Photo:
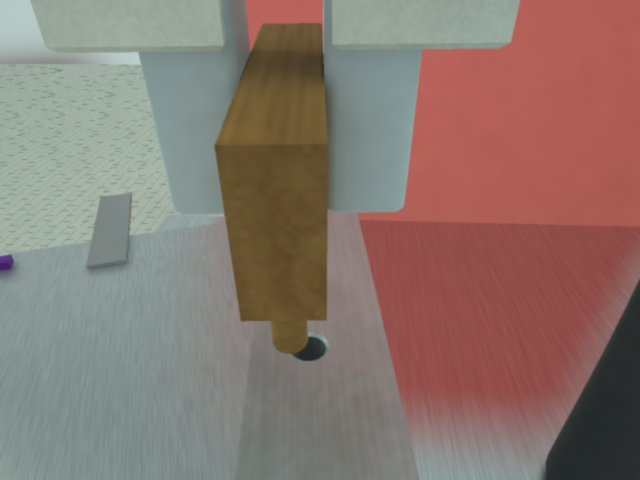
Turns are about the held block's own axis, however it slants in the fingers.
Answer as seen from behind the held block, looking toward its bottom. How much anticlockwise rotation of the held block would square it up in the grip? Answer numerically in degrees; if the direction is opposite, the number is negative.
0

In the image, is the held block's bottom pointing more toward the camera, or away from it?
away

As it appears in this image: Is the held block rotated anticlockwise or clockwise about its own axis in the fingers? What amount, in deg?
0 degrees
